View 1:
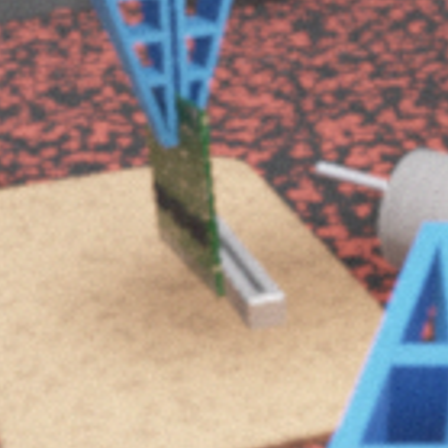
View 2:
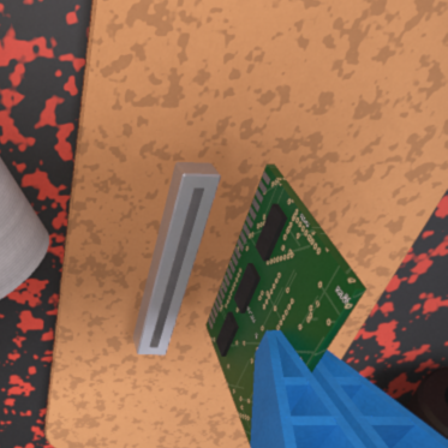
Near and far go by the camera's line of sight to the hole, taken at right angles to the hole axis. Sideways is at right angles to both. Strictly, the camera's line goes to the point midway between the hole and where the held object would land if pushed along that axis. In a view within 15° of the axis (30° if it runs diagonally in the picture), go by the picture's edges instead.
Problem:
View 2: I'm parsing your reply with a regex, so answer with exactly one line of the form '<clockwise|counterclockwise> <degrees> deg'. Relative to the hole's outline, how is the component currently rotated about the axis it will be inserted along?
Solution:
counterclockwise 2 deg

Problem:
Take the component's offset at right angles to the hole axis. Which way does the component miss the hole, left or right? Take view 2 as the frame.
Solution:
right

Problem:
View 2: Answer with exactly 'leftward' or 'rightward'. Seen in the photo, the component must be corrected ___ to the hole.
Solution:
leftward

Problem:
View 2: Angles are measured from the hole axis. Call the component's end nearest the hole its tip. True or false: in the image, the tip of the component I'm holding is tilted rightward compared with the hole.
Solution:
True

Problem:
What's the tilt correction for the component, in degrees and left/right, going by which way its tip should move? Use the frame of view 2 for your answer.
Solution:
3° left

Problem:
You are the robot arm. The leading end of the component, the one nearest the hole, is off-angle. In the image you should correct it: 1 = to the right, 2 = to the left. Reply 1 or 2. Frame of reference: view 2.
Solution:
2

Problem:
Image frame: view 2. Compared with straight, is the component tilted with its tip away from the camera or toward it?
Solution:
It's tilted with its tip toward the camera.

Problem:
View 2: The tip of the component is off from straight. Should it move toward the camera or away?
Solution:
away

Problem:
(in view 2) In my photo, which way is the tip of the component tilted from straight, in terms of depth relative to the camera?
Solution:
Toward the camera
